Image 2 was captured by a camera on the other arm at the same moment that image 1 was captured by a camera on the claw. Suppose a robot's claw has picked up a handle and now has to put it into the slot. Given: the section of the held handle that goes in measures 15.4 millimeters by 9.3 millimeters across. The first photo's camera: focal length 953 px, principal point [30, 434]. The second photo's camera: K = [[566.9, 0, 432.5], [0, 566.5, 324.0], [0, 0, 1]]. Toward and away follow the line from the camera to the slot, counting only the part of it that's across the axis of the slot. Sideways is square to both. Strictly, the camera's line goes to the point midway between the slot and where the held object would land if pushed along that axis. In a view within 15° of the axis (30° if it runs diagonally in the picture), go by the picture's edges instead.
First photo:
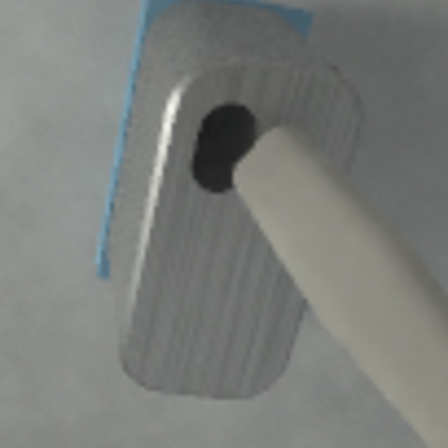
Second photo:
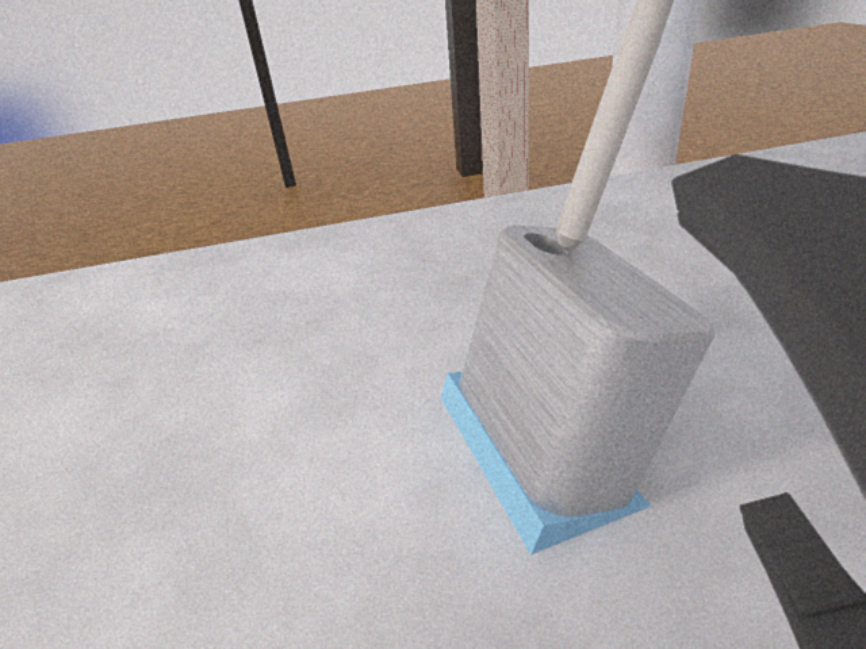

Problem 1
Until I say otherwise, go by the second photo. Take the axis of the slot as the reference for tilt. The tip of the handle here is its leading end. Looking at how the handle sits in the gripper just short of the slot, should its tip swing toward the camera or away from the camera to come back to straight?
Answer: Its tip should swing 3° away from the camera.

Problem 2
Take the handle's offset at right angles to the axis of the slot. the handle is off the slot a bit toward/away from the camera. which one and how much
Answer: away, 4.6 mm

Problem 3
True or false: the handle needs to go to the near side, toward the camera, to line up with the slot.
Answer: True

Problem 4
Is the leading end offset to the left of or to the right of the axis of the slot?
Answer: Right

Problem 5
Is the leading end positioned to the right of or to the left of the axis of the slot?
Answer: Right

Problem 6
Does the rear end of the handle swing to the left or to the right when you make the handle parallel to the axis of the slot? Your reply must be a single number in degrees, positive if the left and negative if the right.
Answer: 2

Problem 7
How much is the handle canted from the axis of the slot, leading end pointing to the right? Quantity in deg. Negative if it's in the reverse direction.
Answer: -2

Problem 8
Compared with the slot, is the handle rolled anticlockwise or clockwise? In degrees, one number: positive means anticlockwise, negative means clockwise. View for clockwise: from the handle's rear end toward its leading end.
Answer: -33

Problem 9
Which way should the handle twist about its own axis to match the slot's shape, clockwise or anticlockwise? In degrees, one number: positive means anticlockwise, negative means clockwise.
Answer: 33

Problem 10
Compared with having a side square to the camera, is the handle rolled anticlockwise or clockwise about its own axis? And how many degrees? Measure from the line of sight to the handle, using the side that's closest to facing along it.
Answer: Anticlockwise, 5°
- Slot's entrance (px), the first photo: [224, 149]
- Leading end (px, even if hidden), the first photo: [264, 156]
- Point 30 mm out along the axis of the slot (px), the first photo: [249, 204]
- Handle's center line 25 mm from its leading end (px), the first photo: [299, 200]
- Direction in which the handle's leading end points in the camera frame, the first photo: [-0.03, -0.54, 0.84]
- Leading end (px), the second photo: [566, 243]
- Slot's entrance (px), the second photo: [545, 243]
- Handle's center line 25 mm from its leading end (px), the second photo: [594, 166]
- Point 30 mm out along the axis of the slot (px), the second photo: [574, 147]
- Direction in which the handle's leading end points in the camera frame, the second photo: [-0.24, 0.87, 0.44]
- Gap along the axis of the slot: 0.4 mm
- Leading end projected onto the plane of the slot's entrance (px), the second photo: [566, 245]
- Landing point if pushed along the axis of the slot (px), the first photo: [264, 155]

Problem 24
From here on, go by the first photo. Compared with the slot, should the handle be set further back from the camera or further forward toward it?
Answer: Further forward

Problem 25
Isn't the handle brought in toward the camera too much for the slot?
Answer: No
